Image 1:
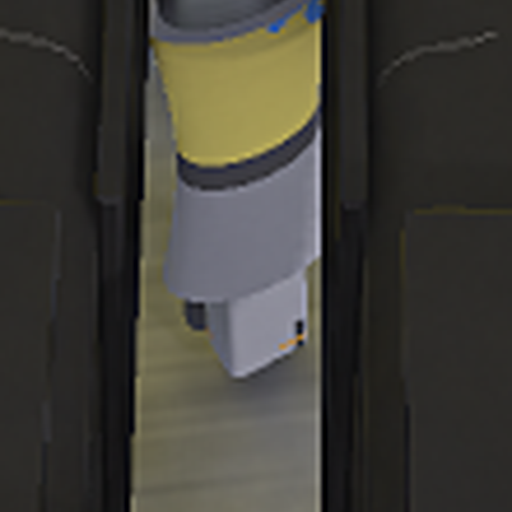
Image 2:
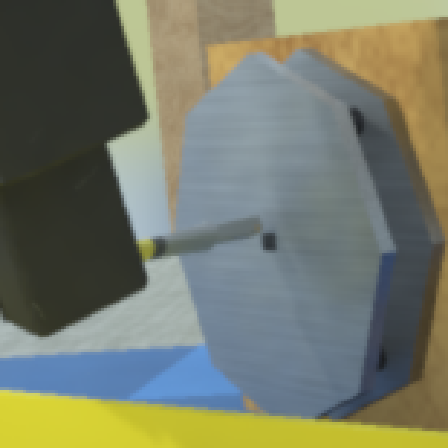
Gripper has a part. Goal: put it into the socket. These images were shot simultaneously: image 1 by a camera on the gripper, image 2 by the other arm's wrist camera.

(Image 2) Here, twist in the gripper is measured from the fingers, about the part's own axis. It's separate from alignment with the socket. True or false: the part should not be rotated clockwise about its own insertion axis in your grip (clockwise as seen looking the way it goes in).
False

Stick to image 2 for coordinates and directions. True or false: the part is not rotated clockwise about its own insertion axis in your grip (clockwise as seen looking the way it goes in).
True

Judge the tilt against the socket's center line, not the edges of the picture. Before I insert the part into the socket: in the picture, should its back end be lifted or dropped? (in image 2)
Lifted

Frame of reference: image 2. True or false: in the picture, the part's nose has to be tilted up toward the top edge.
False

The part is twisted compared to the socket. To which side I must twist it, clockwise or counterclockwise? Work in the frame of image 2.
Clockwise

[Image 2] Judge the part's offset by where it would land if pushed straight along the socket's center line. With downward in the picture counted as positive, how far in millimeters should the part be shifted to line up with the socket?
+3.0 mm

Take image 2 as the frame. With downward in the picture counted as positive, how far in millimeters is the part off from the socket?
-3.0 mm
